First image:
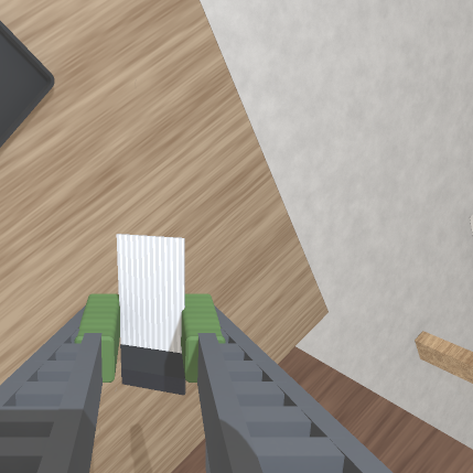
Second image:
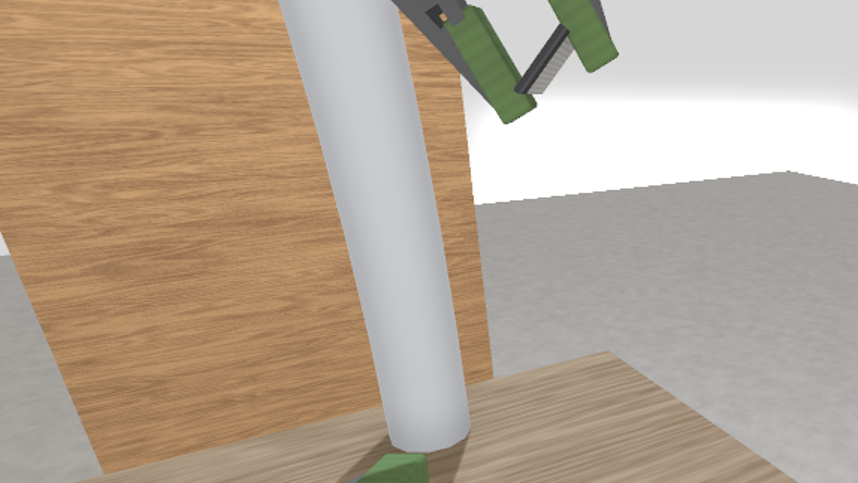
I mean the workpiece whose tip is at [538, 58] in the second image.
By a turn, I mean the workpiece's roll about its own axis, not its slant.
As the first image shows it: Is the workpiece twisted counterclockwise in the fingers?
no

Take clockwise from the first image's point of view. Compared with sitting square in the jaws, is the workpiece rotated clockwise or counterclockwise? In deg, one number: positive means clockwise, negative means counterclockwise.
21
